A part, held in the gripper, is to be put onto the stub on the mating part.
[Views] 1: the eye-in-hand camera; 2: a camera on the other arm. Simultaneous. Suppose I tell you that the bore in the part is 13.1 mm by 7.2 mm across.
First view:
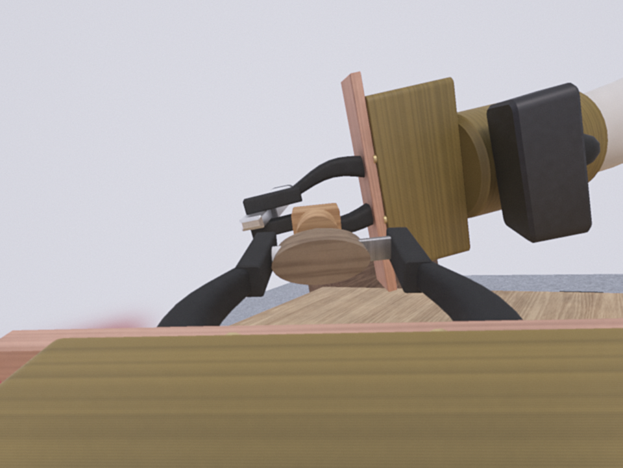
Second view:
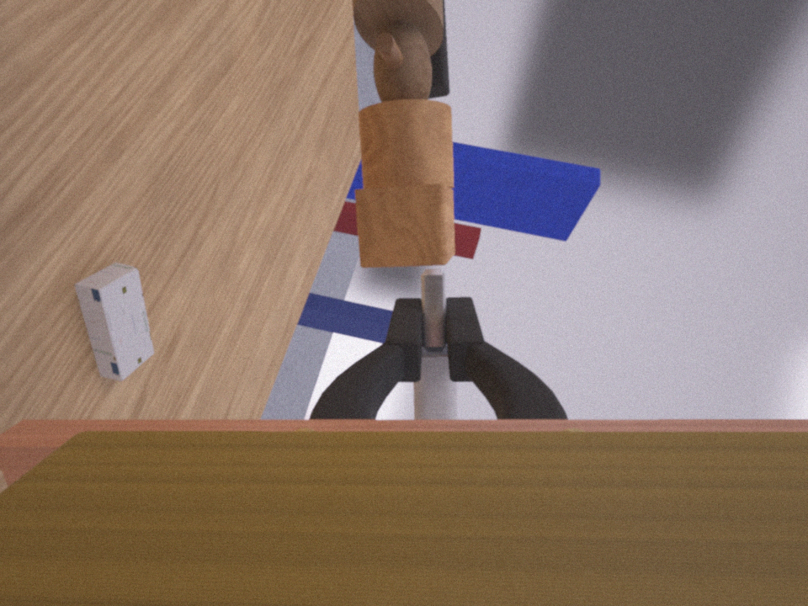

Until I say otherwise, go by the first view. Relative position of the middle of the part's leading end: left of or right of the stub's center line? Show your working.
Leading end at (316, 220), stub at (250, 224)
Gap along the axis ≈ 1.5 mm
Pushed straight on, it lands at (316, 219)
Its miss has a component of 65.9 px right
Scale that way ≈ 1.93 px/mm
Offset = 65.9 / 1.93 = 34.1 mm
So: Right
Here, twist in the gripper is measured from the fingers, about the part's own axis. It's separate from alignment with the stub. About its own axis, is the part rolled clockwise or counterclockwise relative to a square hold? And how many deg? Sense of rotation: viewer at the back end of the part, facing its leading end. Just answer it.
3° counterclockwise
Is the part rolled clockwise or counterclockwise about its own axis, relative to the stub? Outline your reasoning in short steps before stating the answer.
Across its leading end, its midline runs from (294, 222) to (338, 218)
Matched to the stub, that would run from (294, 225) to (337, 215)
So it's rolled about 7° clockwise
So: Clockwise
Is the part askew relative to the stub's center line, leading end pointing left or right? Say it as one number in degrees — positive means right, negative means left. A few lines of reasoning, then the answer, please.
Leading end at (316, 220)
50 mm back along its center line: (320, 255)
If it were straight, that would be at (302, 255)
The difference has a component of 17.3 px right
At about 2.81 px/mm, that's 17.3 / 2.81 = 6.2 mm
Its back end leans asin(6.2 / 50) = 7° that way, so its leading end points left
So: -7
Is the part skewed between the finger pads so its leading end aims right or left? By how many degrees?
4° left
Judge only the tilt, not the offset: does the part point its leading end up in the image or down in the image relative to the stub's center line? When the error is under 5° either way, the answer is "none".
none
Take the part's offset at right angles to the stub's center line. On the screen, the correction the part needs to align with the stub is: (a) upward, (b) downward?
(b) downward
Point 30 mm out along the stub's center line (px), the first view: (230, 242)
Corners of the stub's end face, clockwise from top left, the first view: (240, 222), (258, 218), (261, 226), (242, 229)
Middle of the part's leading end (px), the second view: (412, 260)
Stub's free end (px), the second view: (433, 268)
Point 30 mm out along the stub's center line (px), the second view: (430, 160)
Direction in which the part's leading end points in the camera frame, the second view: [0.05, 0.98, 0.19]
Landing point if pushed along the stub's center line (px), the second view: (412, 268)
